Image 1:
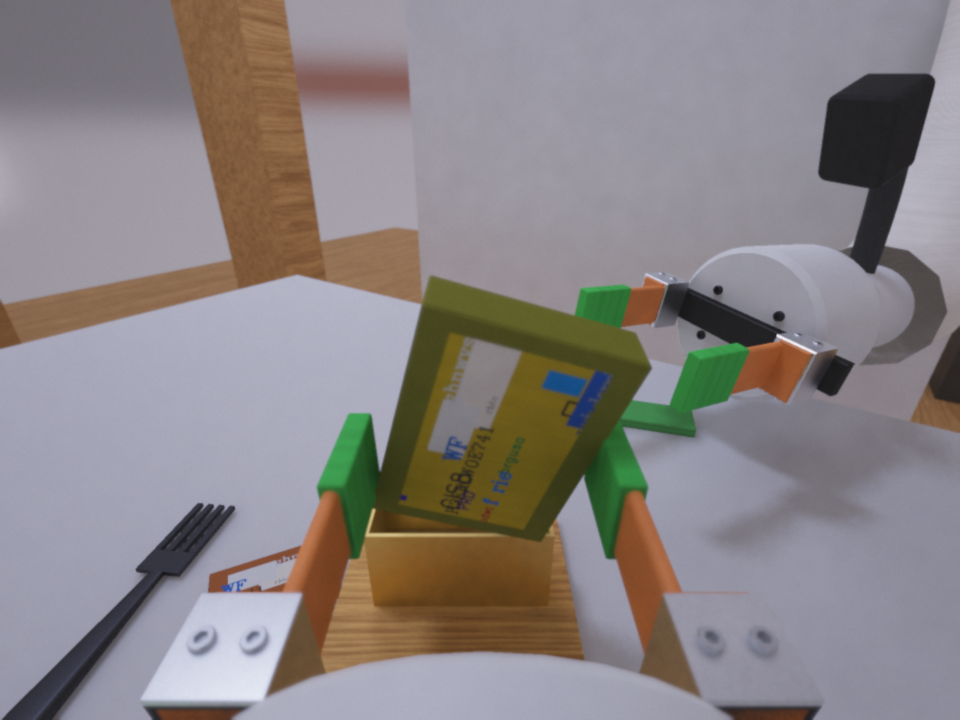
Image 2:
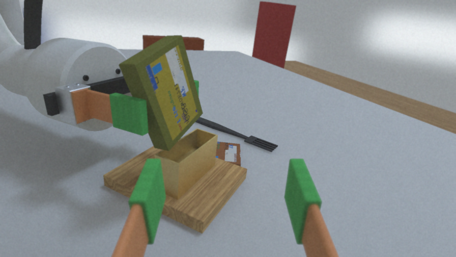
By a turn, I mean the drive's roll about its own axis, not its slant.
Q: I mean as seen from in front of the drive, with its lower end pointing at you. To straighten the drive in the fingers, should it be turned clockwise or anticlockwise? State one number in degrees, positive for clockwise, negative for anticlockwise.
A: 1

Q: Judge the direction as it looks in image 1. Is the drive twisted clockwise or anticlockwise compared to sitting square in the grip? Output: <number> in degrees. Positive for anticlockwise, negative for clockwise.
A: -1

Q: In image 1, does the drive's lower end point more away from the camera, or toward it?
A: Away

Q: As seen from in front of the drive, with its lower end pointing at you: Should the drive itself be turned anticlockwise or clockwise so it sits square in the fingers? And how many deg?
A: Clockwise, 1 degree

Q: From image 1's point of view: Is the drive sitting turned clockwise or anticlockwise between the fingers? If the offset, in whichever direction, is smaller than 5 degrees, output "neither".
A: neither
